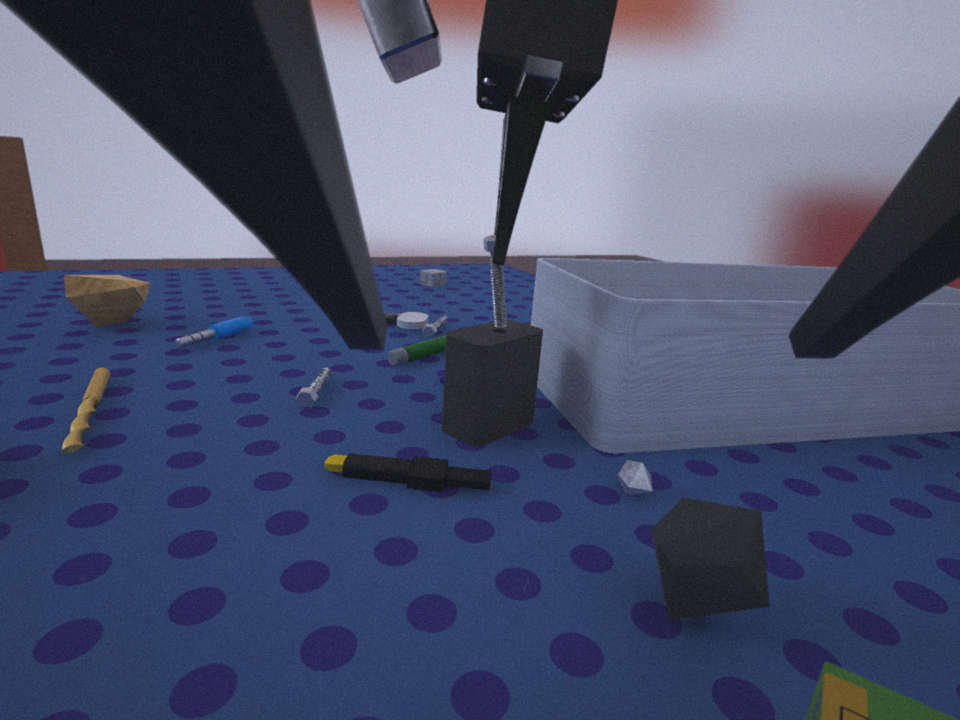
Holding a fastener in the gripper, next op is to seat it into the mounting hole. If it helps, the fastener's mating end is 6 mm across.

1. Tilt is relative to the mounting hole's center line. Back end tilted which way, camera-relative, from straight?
Toward the camera.
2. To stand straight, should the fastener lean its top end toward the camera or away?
away
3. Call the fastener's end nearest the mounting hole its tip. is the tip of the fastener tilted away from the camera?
yes
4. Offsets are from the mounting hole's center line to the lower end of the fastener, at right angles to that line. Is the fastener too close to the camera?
Yes.
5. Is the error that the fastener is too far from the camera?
No
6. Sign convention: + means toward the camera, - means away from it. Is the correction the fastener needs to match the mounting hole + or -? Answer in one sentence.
The correction is -.
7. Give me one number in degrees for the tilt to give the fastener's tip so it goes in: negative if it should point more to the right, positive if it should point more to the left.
+8°
